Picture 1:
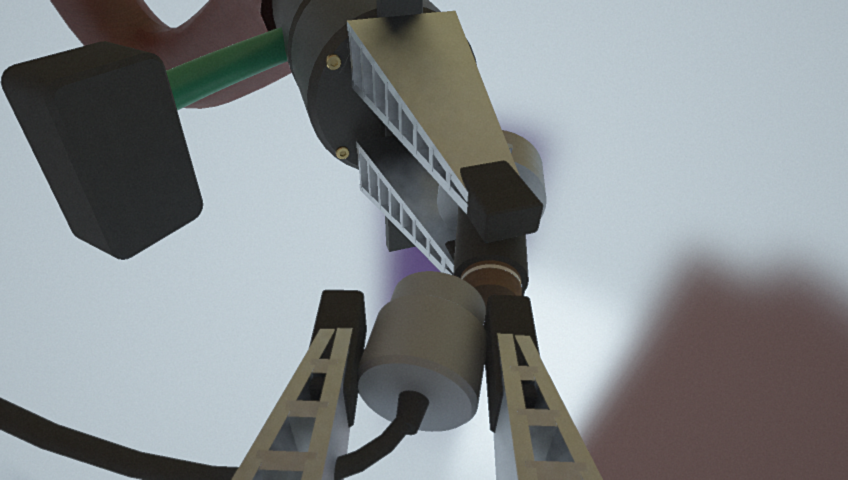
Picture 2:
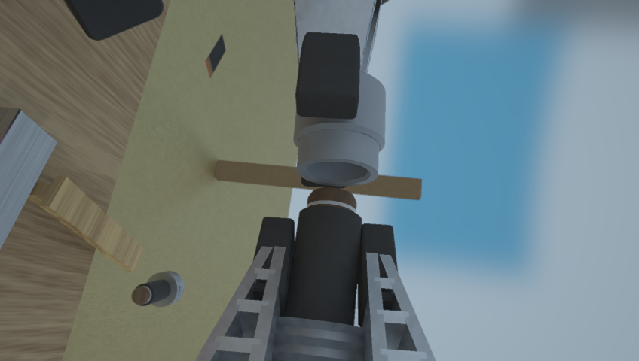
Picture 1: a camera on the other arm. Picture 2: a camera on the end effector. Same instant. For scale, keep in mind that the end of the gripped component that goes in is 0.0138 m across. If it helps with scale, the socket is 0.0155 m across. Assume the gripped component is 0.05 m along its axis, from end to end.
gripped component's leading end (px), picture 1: (490, 302)
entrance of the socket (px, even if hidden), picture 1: (438, 305)
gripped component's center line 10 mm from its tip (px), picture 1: (490, 269)
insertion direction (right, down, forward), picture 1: [-0.22, 0.64, -0.73]
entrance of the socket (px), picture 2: (336, 173)
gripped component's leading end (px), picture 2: (332, 196)
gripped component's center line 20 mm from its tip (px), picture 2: (324, 267)
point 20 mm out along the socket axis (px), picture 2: (332, 252)
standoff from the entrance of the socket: 0.0029 m
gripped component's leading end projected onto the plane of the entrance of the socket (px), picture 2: (333, 186)
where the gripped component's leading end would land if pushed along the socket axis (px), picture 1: (488, 312)
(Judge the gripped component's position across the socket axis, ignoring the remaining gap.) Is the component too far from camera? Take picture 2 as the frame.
Yes
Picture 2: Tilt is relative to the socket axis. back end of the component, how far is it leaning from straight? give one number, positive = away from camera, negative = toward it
-7°
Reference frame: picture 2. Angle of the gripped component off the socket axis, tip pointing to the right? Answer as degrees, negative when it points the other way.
3
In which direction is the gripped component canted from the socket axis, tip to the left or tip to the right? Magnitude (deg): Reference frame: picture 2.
3° right
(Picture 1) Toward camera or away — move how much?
1.4 mm away from the camera.
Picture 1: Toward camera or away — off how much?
1.4 mm toward the camera.
